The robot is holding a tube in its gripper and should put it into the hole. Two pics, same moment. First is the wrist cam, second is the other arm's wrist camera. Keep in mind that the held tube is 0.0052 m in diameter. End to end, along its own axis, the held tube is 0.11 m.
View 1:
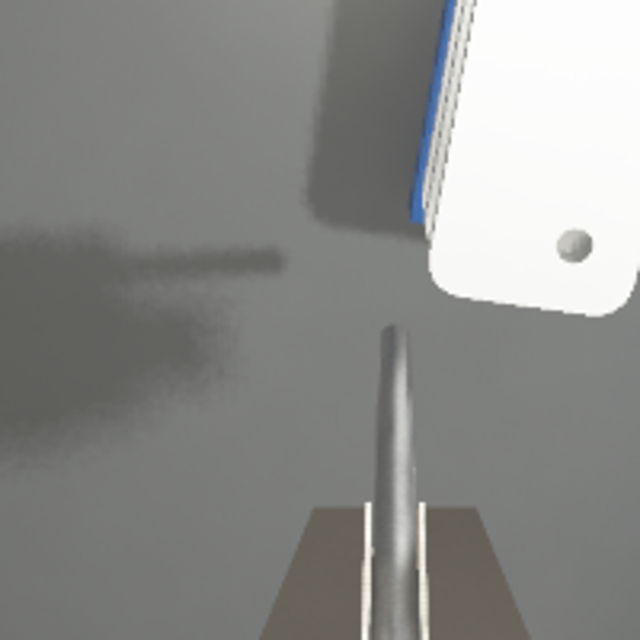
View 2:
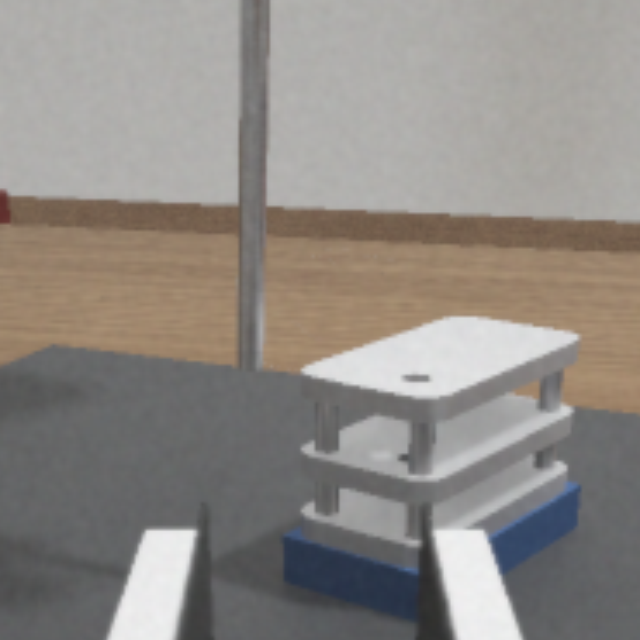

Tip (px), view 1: (394, 339)
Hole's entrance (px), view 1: (574, 245)
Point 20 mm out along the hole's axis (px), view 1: (594, 295)
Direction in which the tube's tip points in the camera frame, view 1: [0.00, -0.24, 0.97]
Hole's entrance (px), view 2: (416, 378)
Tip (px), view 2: (250, 368)
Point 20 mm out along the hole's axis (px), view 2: (420, 274)
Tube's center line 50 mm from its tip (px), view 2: (254, 93)
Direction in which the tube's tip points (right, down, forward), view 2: [-0.03, 0.93, 0.36]
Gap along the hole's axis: 0.0019 m
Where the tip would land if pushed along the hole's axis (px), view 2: (250, 377)
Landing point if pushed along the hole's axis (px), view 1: (394, 334)

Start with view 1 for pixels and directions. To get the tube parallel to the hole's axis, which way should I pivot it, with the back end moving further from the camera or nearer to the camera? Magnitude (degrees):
Further, 5°

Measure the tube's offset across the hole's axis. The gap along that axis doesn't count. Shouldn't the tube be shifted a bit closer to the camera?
Yes

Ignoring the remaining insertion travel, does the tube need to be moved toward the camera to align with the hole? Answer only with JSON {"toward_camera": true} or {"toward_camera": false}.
{"toward_camera": true}
